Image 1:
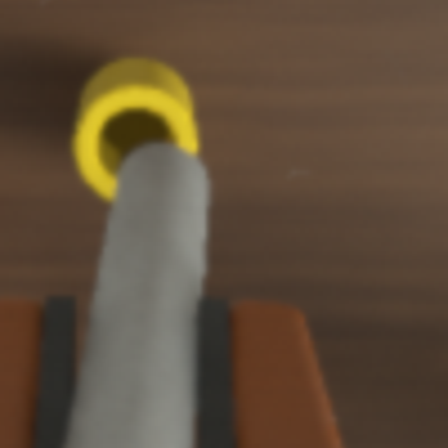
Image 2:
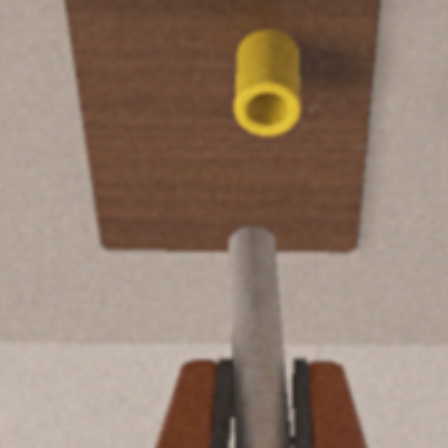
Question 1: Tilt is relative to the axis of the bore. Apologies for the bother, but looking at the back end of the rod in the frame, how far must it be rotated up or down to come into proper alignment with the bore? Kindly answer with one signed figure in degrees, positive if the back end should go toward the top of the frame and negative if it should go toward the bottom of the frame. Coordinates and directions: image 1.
+7°

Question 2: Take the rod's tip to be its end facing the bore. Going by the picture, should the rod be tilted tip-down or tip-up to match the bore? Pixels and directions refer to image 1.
tip-down

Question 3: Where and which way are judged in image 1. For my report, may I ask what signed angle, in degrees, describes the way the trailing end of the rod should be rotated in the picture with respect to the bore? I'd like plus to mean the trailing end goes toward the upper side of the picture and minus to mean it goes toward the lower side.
+7°

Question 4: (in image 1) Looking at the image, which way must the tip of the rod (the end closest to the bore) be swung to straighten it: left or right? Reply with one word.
left

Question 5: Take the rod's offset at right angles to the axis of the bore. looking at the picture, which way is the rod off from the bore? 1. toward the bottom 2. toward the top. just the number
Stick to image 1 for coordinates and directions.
2

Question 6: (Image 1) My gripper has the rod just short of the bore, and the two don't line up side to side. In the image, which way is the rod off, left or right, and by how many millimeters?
Right, 2.4 mm
